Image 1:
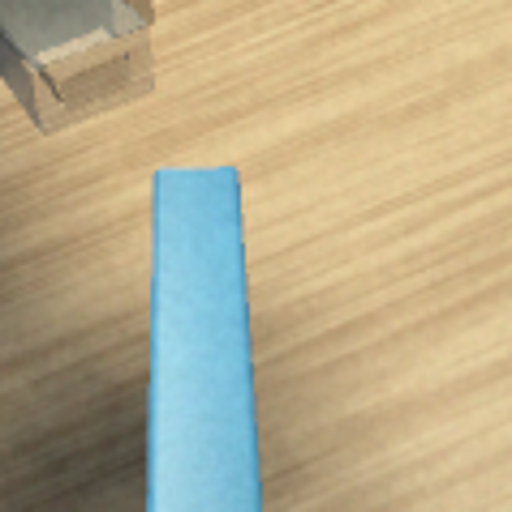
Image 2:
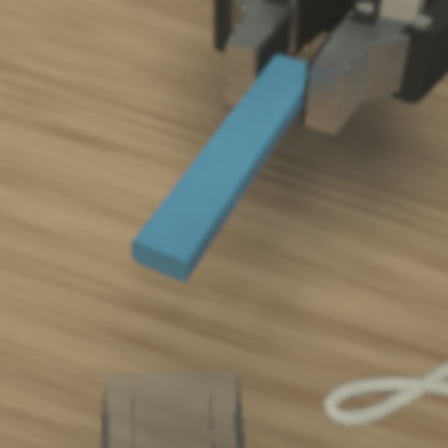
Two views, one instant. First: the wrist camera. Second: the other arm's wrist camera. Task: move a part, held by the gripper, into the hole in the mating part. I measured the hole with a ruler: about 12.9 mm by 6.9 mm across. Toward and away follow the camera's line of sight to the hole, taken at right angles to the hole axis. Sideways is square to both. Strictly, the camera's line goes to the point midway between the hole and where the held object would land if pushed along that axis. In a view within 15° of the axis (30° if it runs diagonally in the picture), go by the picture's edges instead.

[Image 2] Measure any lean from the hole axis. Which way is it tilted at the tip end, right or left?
left
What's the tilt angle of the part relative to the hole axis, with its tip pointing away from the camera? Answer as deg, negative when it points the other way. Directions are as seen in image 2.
1
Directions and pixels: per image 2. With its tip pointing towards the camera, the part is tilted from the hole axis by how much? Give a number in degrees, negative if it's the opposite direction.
-1
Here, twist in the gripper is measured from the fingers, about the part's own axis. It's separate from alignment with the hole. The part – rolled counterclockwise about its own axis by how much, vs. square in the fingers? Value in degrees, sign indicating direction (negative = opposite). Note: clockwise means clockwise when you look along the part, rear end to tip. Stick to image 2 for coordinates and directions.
0
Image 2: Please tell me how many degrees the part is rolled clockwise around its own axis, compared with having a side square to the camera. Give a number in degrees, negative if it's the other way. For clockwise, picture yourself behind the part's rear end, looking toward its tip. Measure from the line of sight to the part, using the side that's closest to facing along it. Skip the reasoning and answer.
25
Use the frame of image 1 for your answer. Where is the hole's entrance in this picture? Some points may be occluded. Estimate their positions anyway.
(96, 82)
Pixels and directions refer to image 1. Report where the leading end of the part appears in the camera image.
(196, 183)
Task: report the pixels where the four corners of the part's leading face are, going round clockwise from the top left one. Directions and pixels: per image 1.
(153, 169), (239, 166), (238, 197), (154, 200)
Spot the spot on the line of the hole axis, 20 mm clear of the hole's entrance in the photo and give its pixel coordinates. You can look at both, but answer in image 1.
(156, 153)
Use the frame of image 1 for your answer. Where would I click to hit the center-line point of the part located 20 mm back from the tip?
(199, 292)
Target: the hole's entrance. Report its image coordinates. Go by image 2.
(171, 397)
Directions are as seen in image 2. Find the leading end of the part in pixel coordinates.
(158, 261)
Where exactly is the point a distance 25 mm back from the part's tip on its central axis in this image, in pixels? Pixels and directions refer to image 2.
(214, 182)
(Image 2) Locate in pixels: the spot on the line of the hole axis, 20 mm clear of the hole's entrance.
(169, 297)
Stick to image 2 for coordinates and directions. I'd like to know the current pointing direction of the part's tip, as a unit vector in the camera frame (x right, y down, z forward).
[-0.48, 0.53, -0.70]
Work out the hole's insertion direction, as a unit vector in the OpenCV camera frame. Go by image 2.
[0.03, 0.60, -0.80]
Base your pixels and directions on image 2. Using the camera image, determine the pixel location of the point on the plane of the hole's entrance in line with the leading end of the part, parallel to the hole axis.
(159, 398)
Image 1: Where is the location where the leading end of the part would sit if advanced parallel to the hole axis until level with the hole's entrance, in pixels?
(107, 78)
